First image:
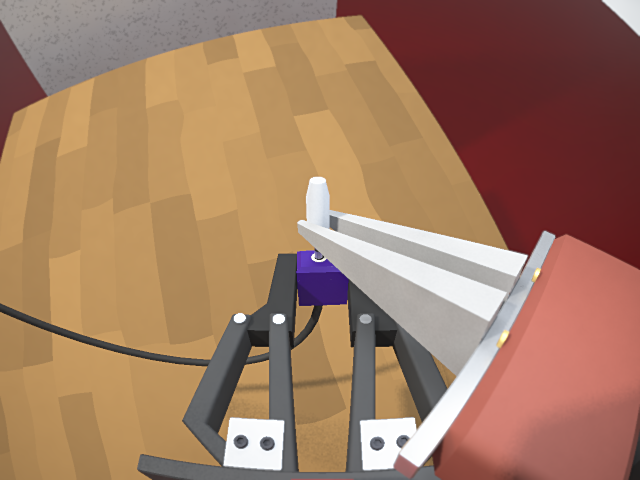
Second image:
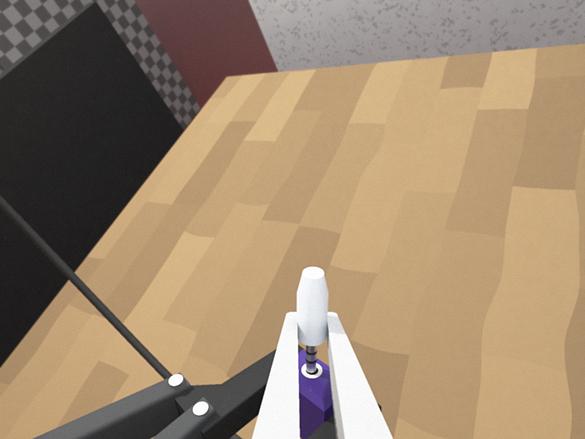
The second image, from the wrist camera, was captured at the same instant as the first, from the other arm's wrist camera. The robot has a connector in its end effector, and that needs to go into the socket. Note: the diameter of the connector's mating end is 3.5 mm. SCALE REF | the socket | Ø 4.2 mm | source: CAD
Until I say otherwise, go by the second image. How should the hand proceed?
It's lined up and straight, so slide it straight in.
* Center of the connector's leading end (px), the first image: [318, 257]
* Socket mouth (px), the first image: [319, 257]
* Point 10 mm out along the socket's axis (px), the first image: [318, 238]
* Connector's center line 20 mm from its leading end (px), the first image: [318, 217]
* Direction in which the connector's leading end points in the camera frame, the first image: [0.01, 0.82, 0.58]
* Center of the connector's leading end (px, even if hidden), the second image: [310, 369]
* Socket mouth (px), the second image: [311, 370]
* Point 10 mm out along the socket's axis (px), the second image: [312, 346]
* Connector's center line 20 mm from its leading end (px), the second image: [312, 320]
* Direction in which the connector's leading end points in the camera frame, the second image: [0.00, 0.91, 0.42]
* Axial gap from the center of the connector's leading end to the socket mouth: 0.2 mm
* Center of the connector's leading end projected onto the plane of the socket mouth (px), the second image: [310, 370]
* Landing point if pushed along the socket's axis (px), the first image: [318, 257]

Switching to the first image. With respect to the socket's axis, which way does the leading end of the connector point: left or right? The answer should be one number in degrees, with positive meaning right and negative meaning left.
0

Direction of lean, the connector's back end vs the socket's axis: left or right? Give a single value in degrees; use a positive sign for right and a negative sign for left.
0
